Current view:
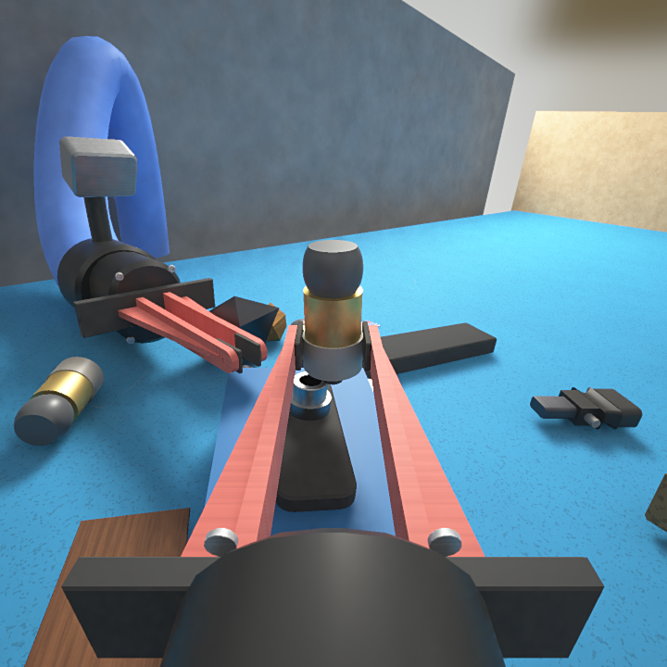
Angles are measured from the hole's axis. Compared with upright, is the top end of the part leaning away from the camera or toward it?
toward
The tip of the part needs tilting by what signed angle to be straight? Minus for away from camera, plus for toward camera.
+2.5°
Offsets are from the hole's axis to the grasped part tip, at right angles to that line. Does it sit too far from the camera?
Yes.
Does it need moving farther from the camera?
No.
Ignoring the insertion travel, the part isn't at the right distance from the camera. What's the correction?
Bring it closer to the camera.
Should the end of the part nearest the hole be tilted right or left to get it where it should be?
left
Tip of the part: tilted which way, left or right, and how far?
4.5° to the right
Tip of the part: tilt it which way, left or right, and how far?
4.5° to the left
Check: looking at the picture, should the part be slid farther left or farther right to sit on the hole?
Farther left
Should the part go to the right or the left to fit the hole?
It should go to the left.
